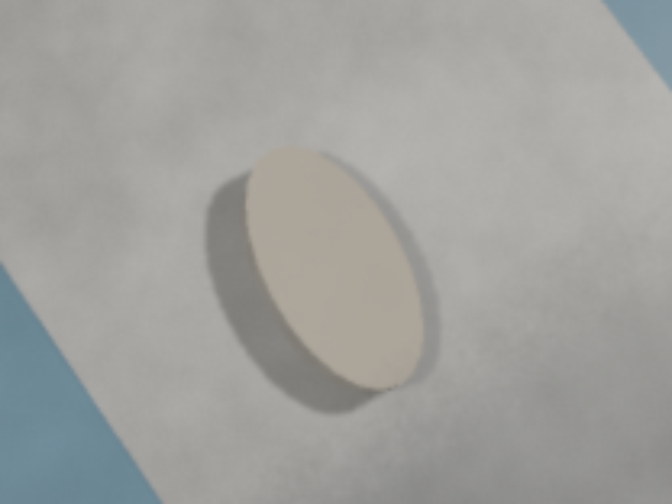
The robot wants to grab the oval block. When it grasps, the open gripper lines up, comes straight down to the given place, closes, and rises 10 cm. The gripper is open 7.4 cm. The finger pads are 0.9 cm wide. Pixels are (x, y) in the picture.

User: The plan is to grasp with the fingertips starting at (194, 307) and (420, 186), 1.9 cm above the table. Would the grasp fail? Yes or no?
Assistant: Yes
